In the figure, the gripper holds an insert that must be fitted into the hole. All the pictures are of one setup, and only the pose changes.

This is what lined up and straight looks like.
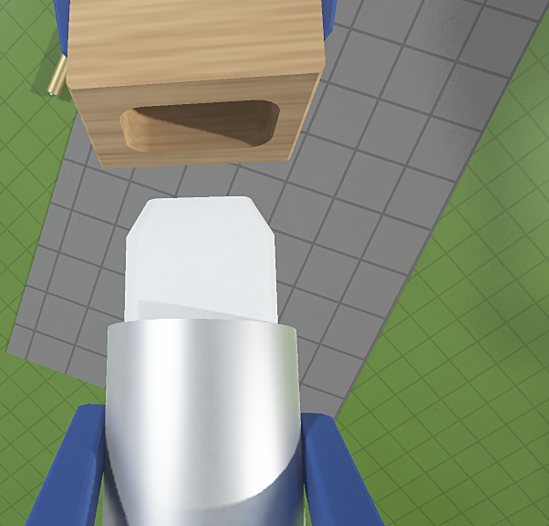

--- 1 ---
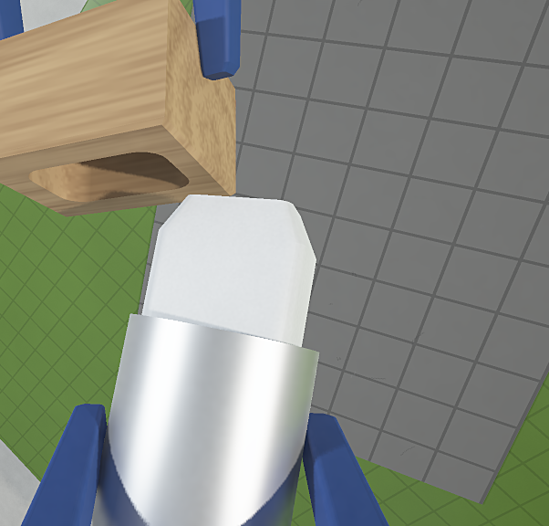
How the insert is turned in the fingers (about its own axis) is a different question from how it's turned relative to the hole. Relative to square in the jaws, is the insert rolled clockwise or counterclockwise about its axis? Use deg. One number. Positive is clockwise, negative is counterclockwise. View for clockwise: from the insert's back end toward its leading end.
-19

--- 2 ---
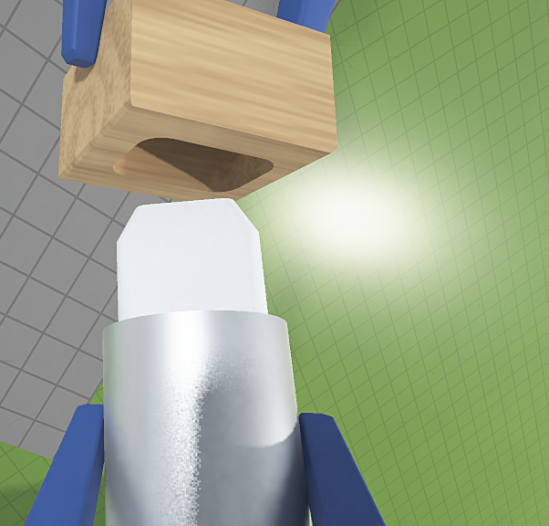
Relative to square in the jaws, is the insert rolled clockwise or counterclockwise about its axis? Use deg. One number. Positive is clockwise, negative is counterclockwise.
0

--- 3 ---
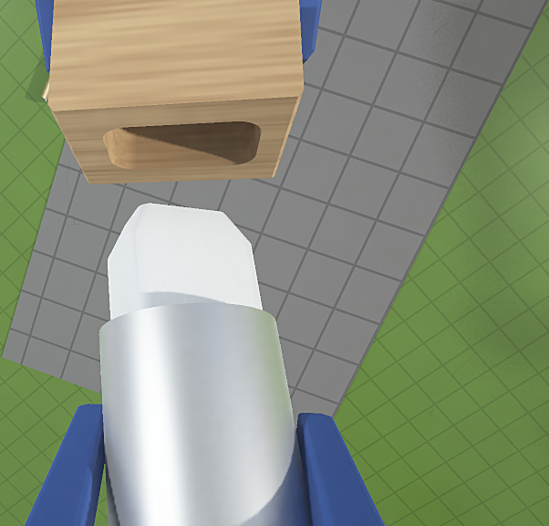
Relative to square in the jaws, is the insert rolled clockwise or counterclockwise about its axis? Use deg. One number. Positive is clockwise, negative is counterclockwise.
26

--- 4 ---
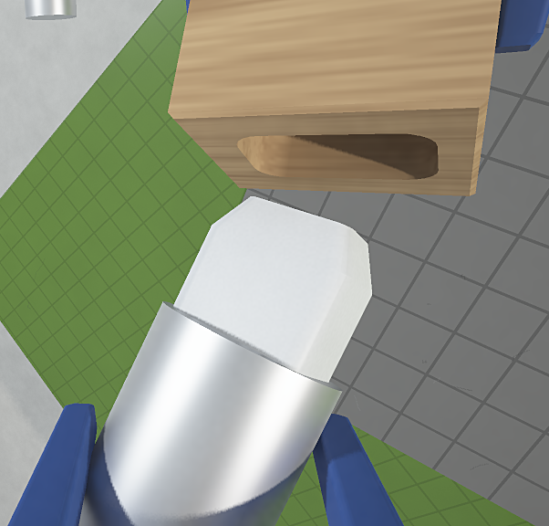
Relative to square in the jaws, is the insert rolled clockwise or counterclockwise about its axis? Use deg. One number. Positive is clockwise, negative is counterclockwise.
-32

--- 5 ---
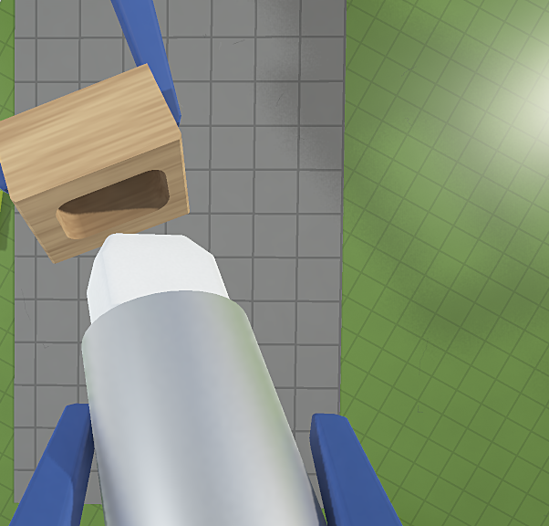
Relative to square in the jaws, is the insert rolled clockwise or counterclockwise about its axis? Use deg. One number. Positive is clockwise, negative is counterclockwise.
18

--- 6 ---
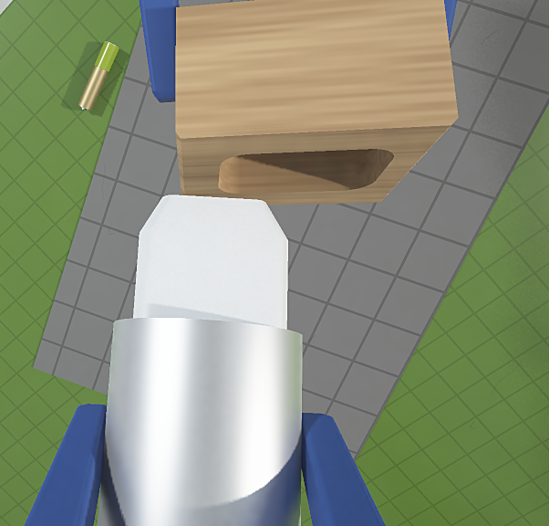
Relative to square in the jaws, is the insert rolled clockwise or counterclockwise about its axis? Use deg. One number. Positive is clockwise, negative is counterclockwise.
6

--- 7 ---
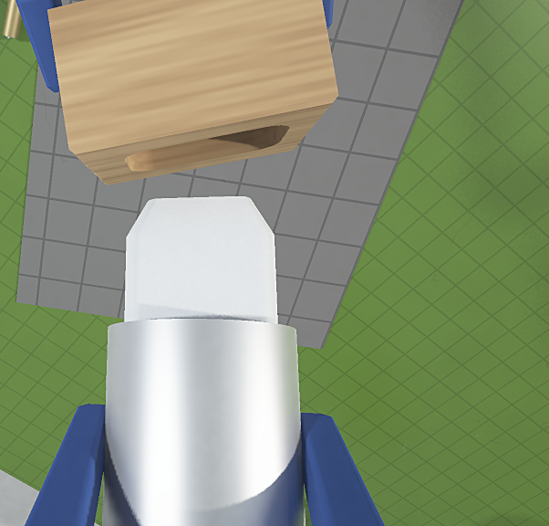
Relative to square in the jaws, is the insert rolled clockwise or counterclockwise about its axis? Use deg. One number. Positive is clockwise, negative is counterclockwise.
0
